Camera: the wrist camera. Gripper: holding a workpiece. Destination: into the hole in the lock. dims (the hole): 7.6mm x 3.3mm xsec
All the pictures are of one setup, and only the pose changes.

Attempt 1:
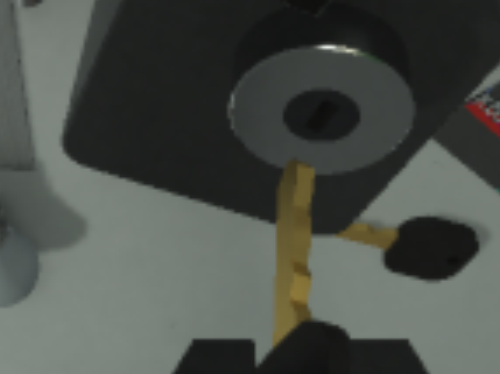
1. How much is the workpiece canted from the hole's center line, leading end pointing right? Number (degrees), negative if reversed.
0.3

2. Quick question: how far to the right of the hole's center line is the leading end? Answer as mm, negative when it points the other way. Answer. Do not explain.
-4.1
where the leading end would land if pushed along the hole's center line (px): (297, 101)

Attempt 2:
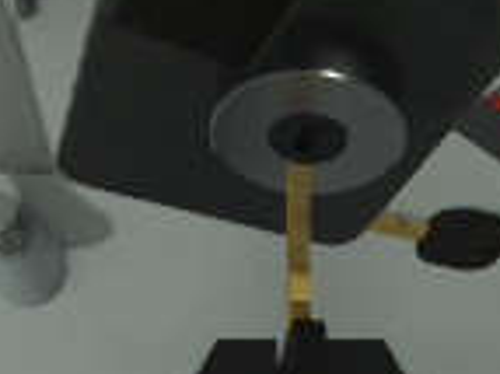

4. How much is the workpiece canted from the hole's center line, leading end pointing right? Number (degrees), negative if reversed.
-2.0

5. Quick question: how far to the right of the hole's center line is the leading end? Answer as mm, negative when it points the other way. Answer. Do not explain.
-1.3
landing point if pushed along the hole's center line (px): (299, 136)

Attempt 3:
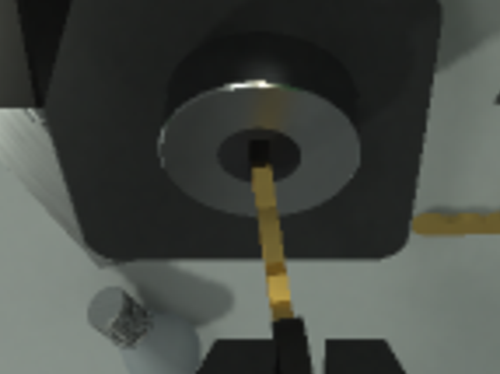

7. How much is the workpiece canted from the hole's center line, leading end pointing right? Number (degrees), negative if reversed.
-7.7

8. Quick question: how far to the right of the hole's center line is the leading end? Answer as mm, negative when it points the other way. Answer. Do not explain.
0.2
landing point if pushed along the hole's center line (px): (260, 164)

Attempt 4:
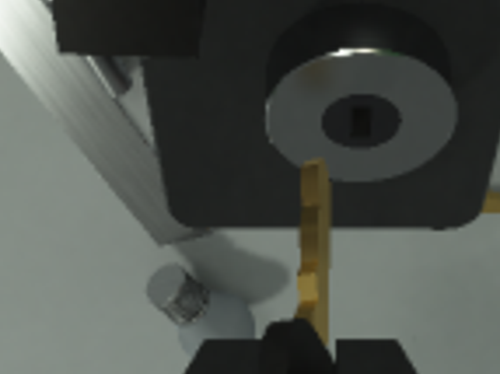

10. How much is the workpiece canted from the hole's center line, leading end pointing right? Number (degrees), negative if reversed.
2.1

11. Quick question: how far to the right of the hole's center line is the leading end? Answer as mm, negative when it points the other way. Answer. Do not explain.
-7.4
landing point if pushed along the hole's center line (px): (315, 122)
